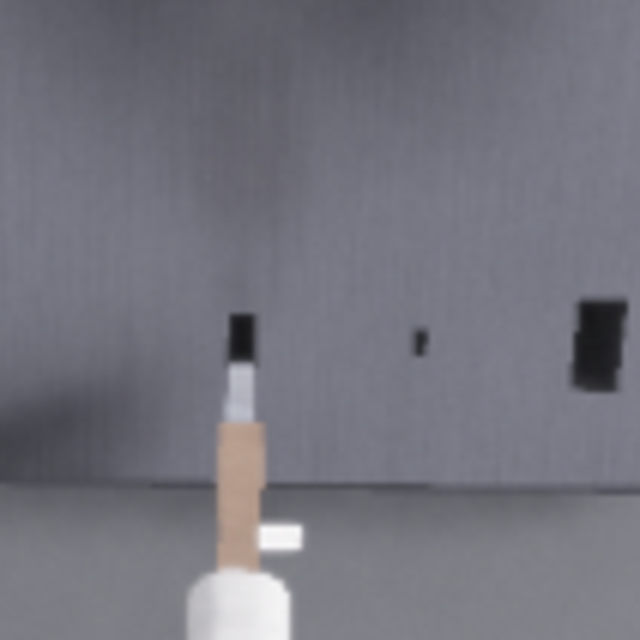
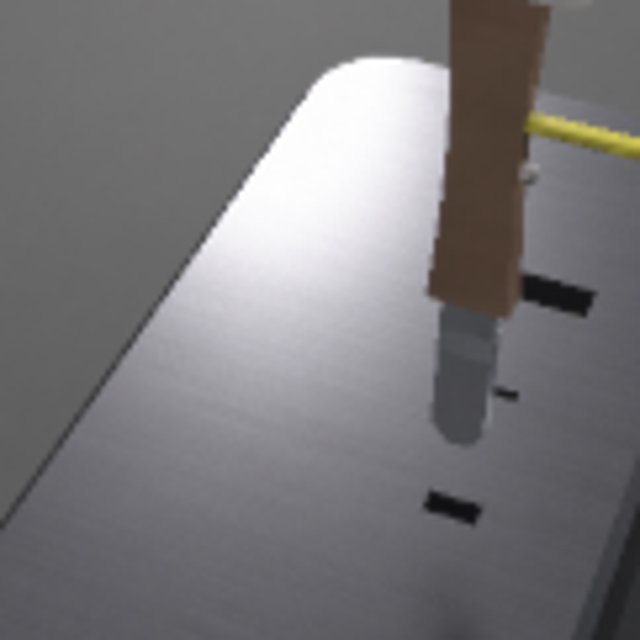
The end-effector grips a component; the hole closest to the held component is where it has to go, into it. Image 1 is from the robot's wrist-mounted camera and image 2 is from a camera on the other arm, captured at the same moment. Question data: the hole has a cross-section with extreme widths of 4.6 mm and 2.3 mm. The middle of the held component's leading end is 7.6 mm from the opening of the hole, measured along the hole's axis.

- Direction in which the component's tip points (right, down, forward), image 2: [0.00, 0.81, 0.59]
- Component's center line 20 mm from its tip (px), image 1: (239, 494)
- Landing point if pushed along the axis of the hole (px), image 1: (242, 340)
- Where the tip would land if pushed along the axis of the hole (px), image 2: (452, 507)

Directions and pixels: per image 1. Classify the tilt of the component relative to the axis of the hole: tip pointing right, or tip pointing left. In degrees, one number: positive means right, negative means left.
0
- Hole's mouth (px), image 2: (452, 507)
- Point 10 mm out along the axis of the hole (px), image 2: (461, 419)
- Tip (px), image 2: (458, 441)
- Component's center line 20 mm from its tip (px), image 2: (478, 245)
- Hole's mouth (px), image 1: (242, 340)
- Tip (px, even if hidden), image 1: (241, 379)
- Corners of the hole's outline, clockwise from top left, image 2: (430, 489), (483, 506), (475, 526), (420, 508)

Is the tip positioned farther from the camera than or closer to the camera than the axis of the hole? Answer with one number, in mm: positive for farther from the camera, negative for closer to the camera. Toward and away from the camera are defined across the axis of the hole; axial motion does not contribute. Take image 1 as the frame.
0.0
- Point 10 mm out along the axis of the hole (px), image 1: (241, 391)
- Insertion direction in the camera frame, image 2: [0.00, 0.81, 0.59]

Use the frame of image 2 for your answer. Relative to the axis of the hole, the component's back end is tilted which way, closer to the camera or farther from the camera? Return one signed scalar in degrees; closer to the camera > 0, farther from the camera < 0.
0

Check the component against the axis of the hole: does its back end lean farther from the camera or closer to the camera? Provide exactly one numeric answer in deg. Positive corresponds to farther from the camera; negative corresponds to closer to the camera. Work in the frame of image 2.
0
